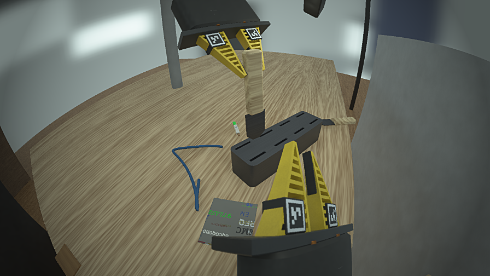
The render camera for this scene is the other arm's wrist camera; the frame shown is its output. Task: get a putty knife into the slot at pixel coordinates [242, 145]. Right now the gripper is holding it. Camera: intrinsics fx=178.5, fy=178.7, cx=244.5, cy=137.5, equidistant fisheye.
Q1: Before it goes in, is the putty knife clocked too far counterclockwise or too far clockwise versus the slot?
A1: clockwise
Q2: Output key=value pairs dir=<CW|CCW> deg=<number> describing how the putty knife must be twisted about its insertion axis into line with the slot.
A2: dir=CCW deg=11
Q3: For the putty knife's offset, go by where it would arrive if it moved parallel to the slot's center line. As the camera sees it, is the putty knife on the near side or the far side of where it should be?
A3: the near side
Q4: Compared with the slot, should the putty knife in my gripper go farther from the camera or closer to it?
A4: It should go farther from the camera.
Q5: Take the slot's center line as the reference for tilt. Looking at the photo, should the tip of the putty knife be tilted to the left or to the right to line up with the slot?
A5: To the left.
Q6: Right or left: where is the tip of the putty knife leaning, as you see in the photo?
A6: right
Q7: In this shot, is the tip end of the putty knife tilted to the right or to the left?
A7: It's tilted to the right.
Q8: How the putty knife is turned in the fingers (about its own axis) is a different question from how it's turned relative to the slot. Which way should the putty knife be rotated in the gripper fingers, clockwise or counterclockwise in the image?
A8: Counterclockwise
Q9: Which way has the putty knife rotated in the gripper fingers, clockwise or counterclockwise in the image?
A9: Clockwise
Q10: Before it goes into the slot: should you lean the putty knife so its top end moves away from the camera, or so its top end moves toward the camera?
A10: away
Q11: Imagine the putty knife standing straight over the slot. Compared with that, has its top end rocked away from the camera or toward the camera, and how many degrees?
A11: Toward the camera, 3 degrees.
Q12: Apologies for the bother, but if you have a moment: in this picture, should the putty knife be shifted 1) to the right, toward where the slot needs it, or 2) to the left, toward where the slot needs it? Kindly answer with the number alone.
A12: 2
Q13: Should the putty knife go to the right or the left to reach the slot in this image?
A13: The left
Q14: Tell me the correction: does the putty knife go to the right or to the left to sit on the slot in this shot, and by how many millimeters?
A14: To the left, 18.1 millimeters
